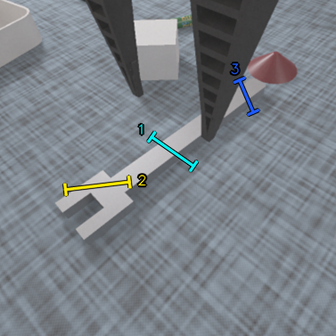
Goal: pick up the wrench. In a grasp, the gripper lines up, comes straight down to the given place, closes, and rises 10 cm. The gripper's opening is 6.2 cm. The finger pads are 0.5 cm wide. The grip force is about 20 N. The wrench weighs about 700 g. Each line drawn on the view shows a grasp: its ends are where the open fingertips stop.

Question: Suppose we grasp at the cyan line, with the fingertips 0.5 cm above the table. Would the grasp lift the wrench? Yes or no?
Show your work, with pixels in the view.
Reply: Open fingertips: [151, 136] and [193, 166]
Way in: clear.
The fingers overlap it by 0.9 cm from their tips.
Width at the pads: 2.2 cm
Once gripped, the pads press on it head-on.
Weight: about 700 g
Center of mass: [173, 148], 0.2 cm horizontally from the middle of where it's gripped
The pads can hold that.
Answer: Yes
